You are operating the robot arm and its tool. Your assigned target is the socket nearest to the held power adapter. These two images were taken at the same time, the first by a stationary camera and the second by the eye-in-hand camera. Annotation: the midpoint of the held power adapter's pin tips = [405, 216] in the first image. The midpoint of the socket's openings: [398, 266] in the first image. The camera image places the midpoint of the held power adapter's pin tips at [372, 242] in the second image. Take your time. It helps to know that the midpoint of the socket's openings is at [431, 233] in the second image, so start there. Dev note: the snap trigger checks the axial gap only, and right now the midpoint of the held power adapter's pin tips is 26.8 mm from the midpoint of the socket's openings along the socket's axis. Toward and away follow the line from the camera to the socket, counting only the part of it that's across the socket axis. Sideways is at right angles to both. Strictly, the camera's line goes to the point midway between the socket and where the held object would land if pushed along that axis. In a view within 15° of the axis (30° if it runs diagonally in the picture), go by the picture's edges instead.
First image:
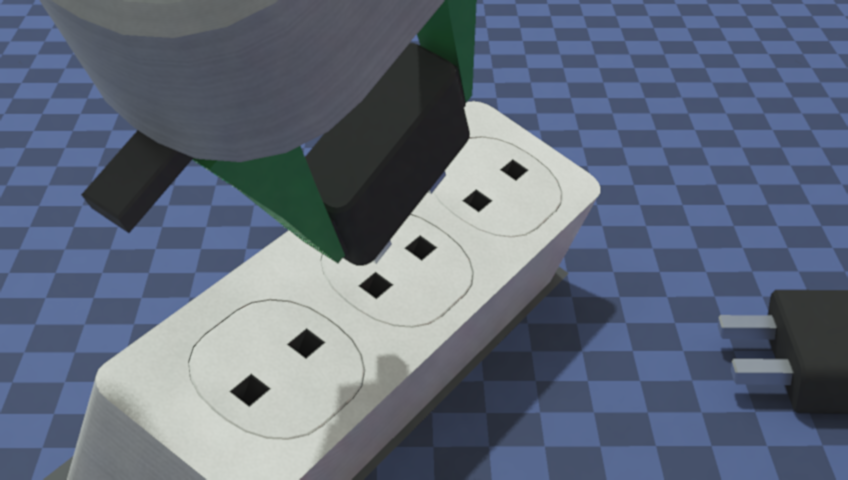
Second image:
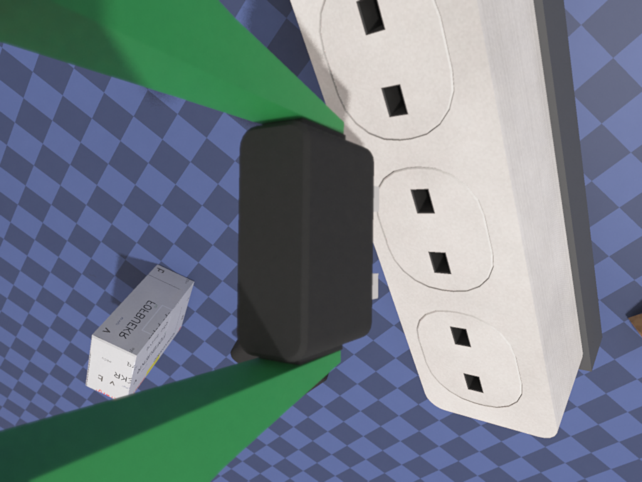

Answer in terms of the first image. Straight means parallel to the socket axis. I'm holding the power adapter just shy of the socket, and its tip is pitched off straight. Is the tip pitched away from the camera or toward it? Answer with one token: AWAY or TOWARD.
AWAY
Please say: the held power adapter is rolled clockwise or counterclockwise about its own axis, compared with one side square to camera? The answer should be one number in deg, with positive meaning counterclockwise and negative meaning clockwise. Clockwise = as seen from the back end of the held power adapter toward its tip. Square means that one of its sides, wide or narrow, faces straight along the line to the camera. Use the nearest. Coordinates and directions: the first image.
36
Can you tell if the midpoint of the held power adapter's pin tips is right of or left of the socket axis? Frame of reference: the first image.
Left
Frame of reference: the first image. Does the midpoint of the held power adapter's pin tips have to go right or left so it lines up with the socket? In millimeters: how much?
3.6 mm right
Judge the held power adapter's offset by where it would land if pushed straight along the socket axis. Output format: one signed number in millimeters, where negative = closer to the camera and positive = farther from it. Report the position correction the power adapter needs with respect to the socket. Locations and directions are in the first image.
13.5
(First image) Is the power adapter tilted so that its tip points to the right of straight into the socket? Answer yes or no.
yes
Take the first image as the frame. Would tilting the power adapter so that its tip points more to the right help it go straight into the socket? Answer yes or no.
no
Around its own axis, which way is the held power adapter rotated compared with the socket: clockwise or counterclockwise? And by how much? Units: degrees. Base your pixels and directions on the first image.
1° clockwise
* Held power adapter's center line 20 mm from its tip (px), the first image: [391, 176]
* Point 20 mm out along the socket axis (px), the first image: [424, 210]
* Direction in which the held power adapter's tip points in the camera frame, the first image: [0.15, 0.43, 0.89]
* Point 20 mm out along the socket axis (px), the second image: [401, 271]
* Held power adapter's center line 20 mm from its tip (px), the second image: [333, 241]
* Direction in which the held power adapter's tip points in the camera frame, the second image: [0.52, 0.01, 0.85]
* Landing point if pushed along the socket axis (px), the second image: [418, 192]
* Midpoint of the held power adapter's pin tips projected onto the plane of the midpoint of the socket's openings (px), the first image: [371, 292]
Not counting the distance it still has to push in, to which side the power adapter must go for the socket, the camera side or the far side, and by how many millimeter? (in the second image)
To the far side, 8.9 mm.
